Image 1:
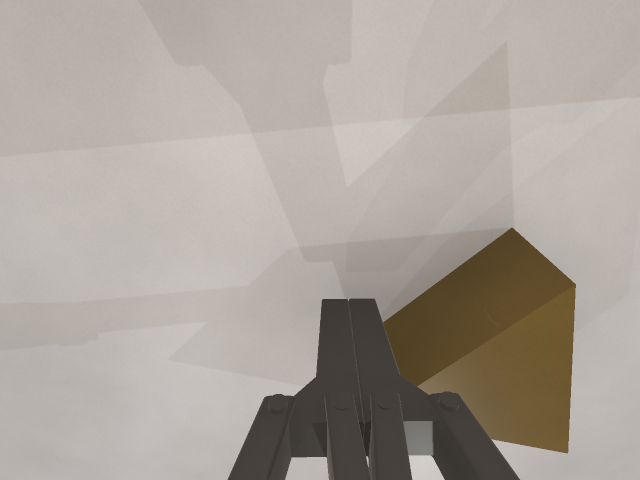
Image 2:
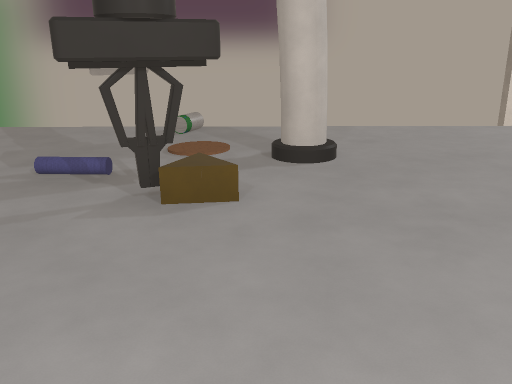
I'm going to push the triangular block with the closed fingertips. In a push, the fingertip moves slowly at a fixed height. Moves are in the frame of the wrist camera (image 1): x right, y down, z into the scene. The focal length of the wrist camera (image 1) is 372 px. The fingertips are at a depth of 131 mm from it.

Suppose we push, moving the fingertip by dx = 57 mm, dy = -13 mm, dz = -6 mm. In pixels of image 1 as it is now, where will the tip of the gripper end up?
[518, 279]

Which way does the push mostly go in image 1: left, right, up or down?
right

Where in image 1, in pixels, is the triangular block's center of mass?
[479, 352]

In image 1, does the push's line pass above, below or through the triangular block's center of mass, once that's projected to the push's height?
Above it

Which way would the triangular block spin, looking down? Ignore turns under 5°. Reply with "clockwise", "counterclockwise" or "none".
clockwise

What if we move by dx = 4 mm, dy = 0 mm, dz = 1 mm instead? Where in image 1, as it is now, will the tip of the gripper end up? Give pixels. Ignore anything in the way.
[360, 313]

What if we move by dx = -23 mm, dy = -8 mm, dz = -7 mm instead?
[281, 292]

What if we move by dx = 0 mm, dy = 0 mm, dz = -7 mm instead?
[351, 317]
